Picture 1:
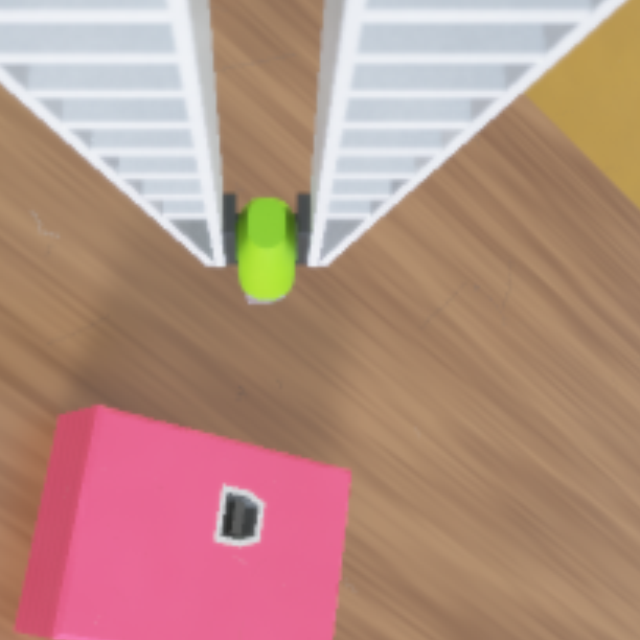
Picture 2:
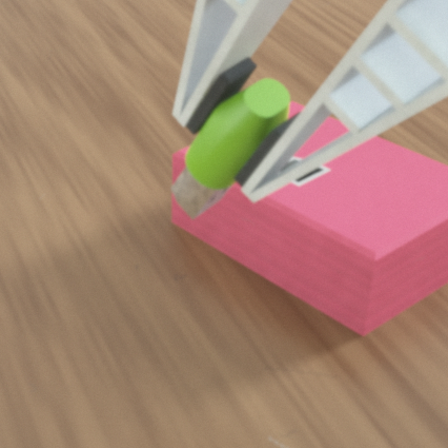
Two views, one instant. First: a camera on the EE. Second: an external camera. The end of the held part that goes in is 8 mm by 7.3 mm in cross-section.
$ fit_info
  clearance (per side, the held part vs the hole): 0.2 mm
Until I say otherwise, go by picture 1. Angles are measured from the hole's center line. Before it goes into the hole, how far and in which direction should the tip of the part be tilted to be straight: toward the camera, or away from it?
30.7° toward the camera

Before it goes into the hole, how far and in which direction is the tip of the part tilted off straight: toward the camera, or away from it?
30.7° away from the camera

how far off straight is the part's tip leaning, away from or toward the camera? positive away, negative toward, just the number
+30.7°

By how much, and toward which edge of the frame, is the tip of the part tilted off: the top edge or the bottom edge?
12.6° toward the bottom edge

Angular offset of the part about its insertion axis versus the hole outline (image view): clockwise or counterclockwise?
counterclockwise

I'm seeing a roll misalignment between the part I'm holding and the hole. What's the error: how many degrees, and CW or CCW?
8.0° CCW

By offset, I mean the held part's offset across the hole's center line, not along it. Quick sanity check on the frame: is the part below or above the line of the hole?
Above

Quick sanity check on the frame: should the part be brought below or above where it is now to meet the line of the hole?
Below

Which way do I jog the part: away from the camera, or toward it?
toward

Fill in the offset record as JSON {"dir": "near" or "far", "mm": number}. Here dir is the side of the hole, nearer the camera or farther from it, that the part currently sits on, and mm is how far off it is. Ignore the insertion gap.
{"dir": "far", "mm": 7}

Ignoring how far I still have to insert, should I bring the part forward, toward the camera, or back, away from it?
I should bring it forward.
